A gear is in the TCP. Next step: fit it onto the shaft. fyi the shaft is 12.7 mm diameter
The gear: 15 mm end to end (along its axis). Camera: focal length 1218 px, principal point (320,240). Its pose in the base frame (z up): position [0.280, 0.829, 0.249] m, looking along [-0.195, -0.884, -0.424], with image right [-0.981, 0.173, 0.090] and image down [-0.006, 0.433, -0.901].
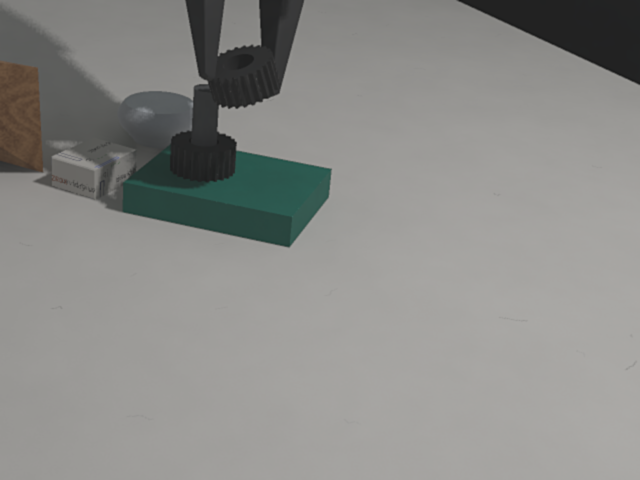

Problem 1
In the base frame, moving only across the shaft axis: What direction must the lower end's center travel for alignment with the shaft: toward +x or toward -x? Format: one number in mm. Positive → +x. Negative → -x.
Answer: 16.1
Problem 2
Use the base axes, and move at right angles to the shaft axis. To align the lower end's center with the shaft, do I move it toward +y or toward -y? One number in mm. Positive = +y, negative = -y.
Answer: -24.7
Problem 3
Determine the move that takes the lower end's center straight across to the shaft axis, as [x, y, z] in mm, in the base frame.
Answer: [16.1, -24.7, 0.0]
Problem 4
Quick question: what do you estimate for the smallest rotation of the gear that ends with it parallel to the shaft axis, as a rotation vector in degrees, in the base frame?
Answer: [7, -19, 0]
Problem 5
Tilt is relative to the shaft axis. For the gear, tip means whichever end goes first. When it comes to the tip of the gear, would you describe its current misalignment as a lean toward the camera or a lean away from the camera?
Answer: Away
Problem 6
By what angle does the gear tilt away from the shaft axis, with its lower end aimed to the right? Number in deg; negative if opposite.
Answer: 18
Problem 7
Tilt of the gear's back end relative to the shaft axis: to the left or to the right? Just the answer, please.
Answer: left
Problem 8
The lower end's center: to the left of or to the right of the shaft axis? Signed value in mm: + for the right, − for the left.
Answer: 19.1
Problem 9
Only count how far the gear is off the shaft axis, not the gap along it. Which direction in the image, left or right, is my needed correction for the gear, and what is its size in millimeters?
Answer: Left, 19.1 mm
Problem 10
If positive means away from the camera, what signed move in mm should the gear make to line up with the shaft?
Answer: +22.5 mm
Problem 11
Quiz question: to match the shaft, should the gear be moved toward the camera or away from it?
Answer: Away from it
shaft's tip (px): (206,88)
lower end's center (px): (246,90)
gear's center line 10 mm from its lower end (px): (241,71)
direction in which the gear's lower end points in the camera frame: [0.22, 0.79, 0.57]
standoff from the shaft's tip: 7.6 mm
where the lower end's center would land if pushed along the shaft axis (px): (245,105)
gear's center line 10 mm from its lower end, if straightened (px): (248,70)
